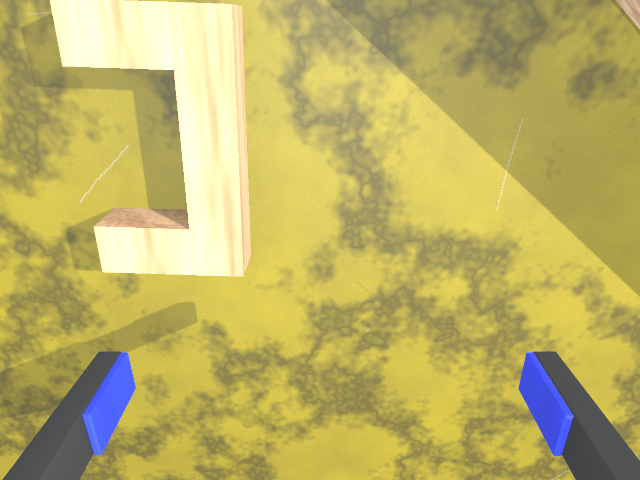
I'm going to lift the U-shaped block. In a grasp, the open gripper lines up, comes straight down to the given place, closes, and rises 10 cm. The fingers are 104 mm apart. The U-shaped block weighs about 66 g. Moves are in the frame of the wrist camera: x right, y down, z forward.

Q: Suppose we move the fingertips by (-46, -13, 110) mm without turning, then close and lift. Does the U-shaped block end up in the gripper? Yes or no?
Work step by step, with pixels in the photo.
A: Open fingertips: (130, 283) and (335, 283)
Their height above the table: 11 mm
Way in: clear.
Between the pads: nothing. They close 5 mm to the side of it.
Answer: No

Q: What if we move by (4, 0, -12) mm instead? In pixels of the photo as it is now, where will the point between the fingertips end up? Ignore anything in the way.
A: (341, 383)
